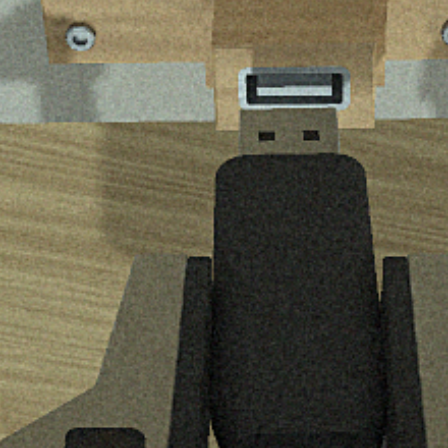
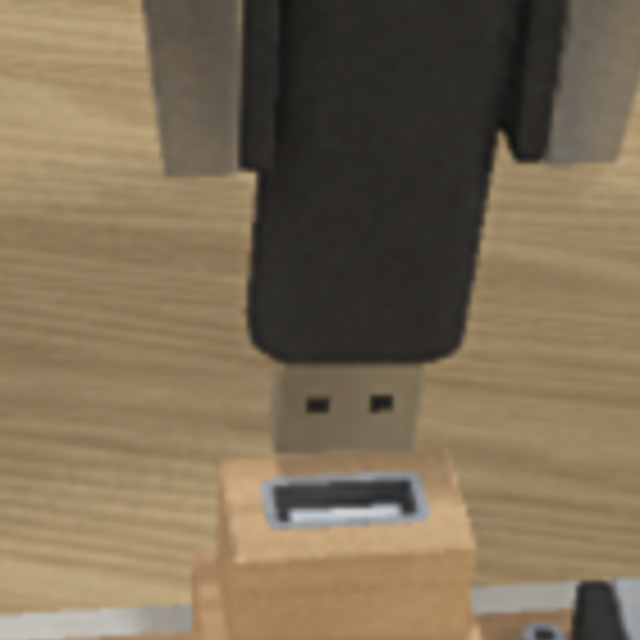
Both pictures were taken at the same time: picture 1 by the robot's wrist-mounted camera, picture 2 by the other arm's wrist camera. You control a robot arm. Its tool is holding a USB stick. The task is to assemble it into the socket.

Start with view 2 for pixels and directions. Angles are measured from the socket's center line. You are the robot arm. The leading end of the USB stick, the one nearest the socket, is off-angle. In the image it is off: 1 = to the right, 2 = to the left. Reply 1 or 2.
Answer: 2
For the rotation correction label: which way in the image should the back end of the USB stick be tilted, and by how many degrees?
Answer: Left, 2.2°
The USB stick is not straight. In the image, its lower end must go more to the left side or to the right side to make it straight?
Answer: right
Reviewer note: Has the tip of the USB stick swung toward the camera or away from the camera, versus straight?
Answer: The tip has swung 2.2° away from the camera.
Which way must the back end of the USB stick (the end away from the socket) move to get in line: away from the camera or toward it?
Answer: Away from the camera
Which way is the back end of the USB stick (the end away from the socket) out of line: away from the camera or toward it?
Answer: Toward it
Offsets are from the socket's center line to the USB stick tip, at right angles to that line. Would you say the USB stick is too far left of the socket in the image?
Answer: Yes
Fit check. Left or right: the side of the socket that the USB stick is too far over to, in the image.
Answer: Left
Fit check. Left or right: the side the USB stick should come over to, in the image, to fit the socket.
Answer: Right
